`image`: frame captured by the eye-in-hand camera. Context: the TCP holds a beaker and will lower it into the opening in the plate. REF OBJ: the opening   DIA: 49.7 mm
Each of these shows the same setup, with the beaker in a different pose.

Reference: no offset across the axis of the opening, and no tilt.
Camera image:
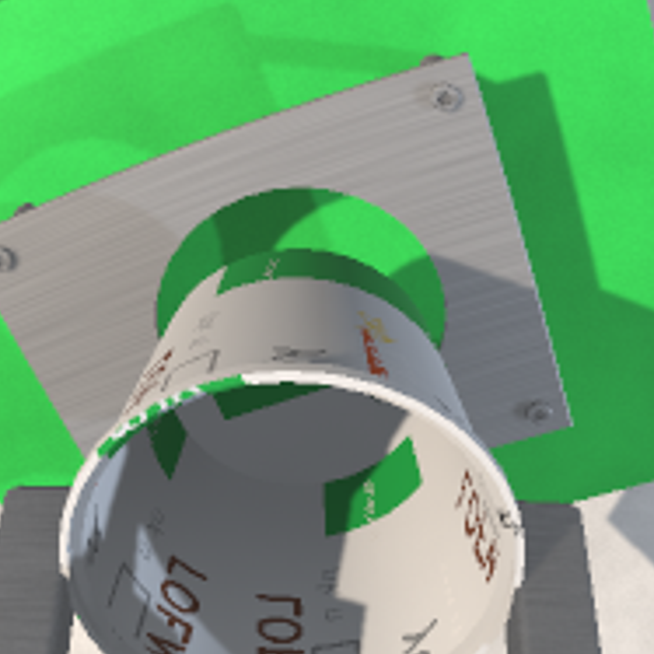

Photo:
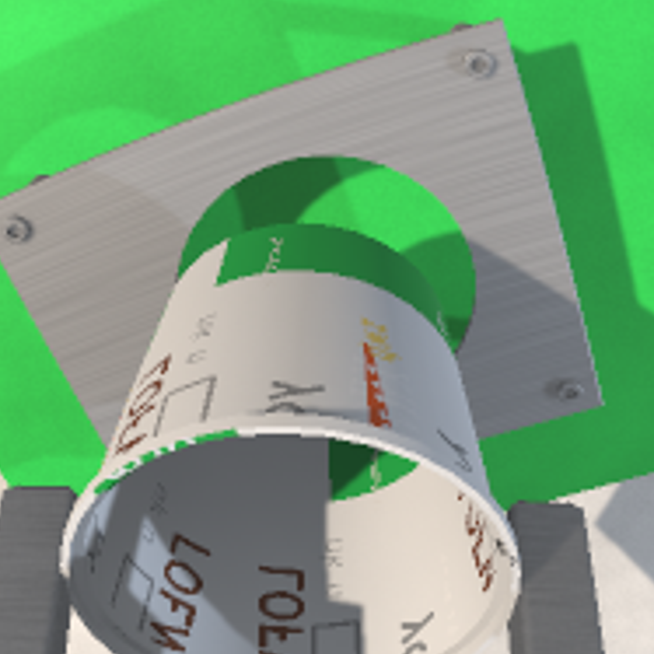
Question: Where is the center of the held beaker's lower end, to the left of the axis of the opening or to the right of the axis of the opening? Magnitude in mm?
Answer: 3.3 mm left

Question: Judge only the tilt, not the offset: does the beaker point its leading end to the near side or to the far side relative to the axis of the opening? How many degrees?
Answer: 11° to the near side

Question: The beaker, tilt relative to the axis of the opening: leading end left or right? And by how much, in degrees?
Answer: 1° right

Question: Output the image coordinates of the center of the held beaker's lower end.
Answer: (304, 340)

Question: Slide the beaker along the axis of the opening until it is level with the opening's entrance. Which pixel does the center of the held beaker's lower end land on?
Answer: (305, 296)

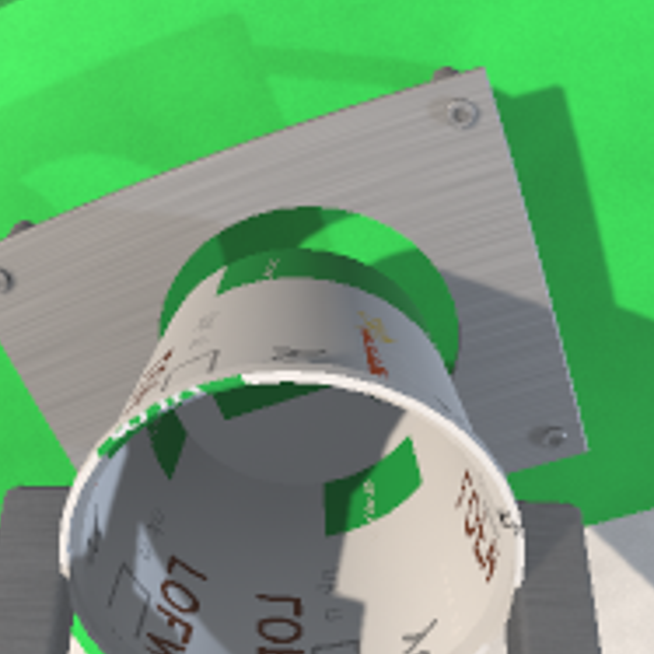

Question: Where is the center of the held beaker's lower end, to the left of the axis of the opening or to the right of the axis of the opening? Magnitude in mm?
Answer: 1.5 mm left

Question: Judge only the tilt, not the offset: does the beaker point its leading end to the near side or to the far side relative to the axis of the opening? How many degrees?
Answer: 0°

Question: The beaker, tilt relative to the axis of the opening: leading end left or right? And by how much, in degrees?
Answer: 0°

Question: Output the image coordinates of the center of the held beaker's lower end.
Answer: (298, 374)

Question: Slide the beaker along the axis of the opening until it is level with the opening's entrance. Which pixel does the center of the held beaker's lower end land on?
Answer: (299, 345)

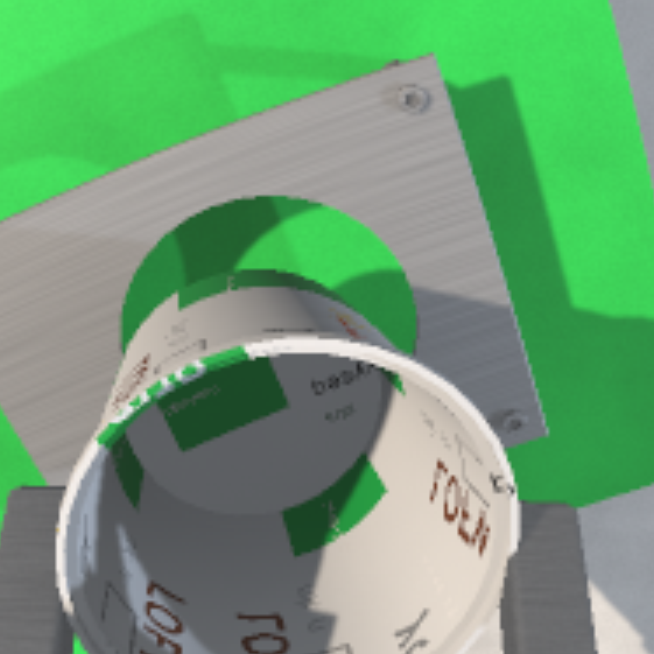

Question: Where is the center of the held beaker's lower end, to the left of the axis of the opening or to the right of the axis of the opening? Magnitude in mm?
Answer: 2.9 mm left

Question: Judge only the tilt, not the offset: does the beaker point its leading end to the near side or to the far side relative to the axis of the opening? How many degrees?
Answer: 5° to the far side

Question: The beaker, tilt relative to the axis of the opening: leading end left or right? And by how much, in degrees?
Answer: 6° left

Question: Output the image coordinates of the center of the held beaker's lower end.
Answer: (252, 399)

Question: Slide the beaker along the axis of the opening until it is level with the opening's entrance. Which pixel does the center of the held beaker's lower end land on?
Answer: (251, 364)

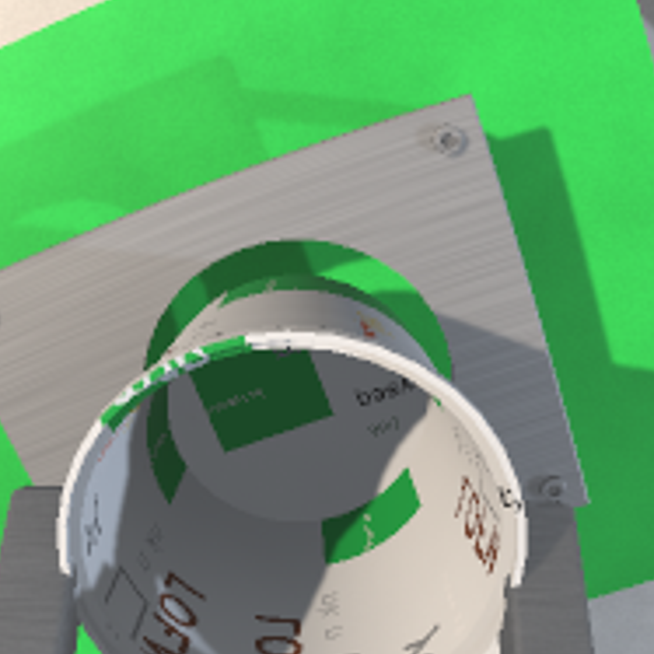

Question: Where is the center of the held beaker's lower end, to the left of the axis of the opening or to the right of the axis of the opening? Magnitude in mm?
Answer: 0.1 mm left

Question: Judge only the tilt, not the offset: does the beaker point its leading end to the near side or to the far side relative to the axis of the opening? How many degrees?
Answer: 0°

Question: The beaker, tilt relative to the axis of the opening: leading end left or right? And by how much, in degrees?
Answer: 0°

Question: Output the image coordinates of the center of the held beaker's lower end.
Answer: (296, 405)

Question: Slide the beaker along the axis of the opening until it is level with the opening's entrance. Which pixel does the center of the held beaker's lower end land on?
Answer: (296, 402)

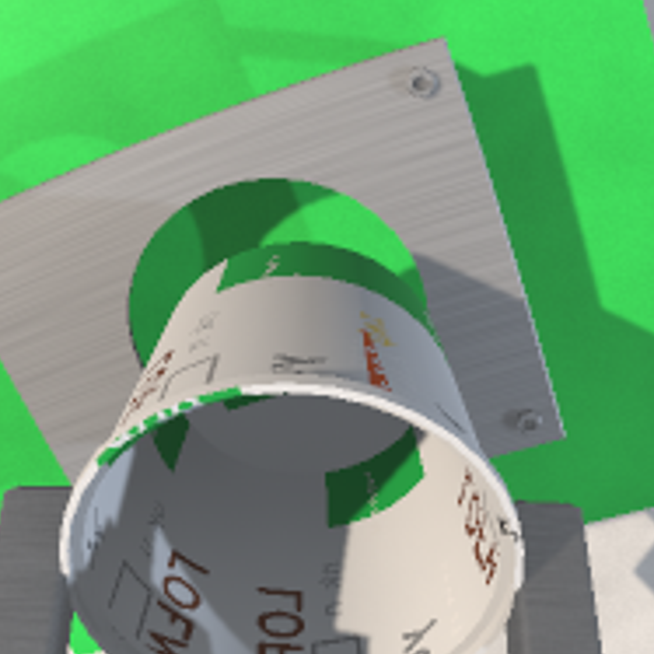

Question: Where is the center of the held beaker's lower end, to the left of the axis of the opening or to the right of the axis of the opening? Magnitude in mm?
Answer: 5.3 mm right

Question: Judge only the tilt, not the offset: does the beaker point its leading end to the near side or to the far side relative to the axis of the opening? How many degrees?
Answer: 5° to the near side

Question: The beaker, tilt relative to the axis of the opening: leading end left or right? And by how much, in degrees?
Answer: 4° left

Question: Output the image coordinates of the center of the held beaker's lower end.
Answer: (300, 366)

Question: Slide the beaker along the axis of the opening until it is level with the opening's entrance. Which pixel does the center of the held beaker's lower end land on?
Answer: (306, 336)

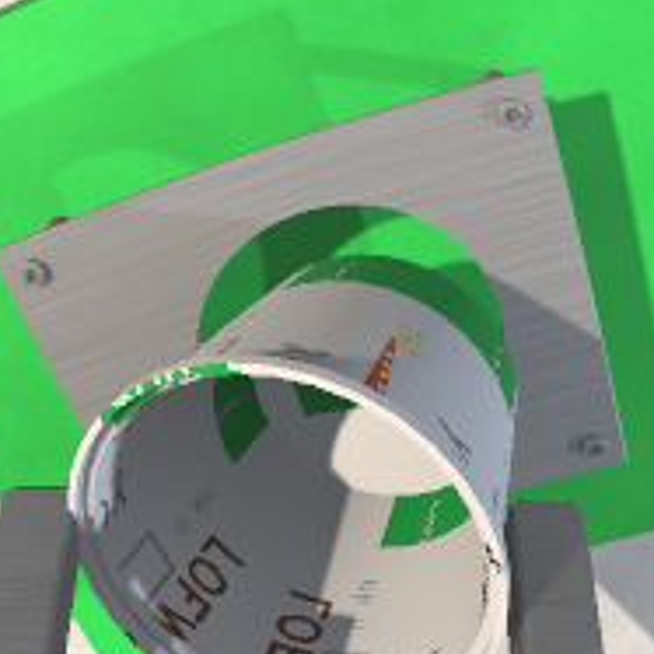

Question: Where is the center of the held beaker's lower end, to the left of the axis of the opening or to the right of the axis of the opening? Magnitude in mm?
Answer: 4.0 mm right

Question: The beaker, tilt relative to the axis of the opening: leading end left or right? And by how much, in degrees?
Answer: 18° right

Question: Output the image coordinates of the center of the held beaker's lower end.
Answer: (378, 382)

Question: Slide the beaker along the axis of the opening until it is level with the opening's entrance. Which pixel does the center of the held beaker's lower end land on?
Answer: (376, 357)

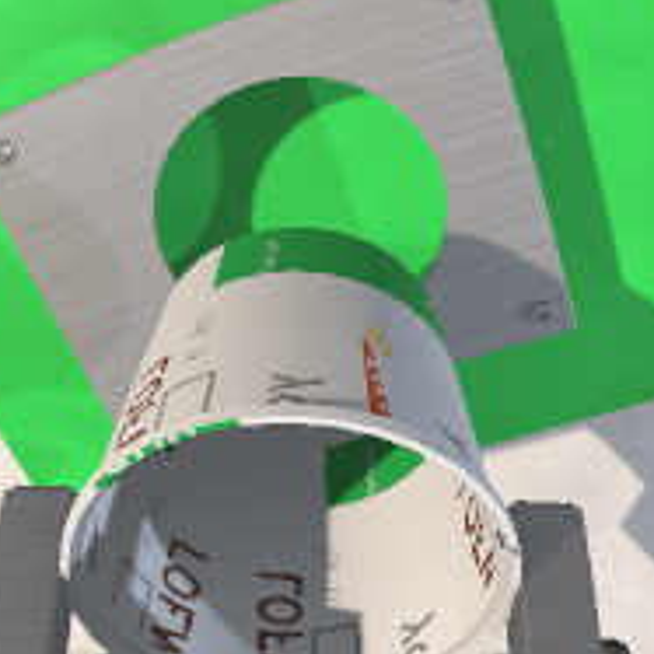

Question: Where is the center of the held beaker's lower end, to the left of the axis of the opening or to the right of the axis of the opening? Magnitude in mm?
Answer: 1.0 mm right

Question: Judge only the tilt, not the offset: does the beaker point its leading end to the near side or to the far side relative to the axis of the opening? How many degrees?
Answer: 9° to the near side

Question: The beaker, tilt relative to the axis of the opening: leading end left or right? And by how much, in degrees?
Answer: 0°

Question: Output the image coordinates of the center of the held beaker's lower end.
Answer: (299, 346)

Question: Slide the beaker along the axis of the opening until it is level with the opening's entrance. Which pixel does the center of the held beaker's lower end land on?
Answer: (302, 278)
